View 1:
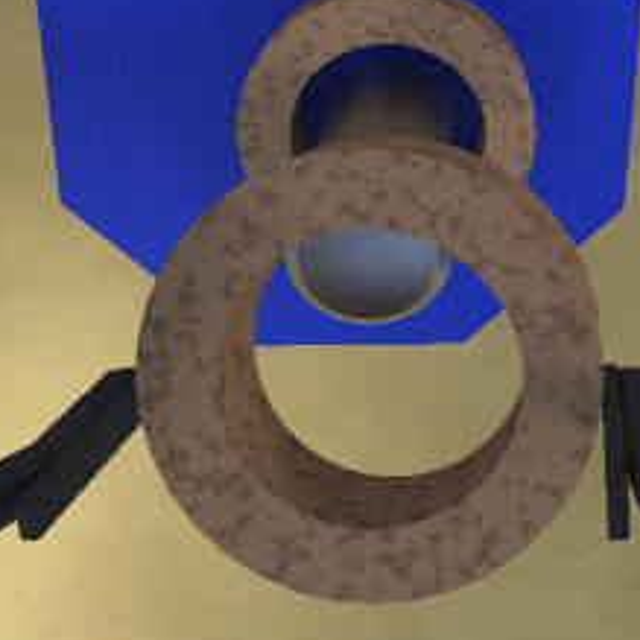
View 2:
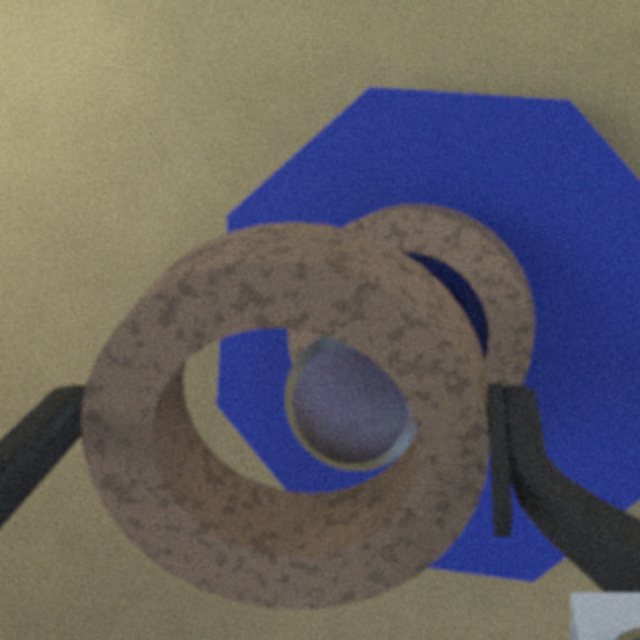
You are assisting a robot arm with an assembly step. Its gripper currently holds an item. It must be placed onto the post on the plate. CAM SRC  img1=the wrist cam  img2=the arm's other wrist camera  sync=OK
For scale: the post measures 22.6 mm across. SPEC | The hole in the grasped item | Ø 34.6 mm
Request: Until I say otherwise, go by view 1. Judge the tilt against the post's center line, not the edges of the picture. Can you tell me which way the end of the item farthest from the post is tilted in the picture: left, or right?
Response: Left

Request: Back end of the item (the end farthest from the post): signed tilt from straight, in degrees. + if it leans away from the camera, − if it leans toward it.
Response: -14°

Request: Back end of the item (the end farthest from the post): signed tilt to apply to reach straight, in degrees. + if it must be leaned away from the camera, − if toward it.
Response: 14°

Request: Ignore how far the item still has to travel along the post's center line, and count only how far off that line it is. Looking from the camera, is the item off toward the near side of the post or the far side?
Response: Far side

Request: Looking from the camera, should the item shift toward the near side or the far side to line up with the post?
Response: Near side

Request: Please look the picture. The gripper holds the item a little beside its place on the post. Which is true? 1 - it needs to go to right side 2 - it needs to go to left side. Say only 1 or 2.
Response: 2

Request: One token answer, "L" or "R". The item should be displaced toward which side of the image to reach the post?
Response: L
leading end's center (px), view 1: [391, 343]
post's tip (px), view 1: [368, 259]
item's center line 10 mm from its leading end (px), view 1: [374, 372]
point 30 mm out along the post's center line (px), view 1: [345, 396]
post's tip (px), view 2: [349, 405]
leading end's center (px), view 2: [304, 392]
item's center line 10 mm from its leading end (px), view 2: [290, 434]
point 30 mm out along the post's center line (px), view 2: [284, 487]
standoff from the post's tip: 11.8 mm
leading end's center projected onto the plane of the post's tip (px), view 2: [328, 368]
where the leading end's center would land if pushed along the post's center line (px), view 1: [396, 295]
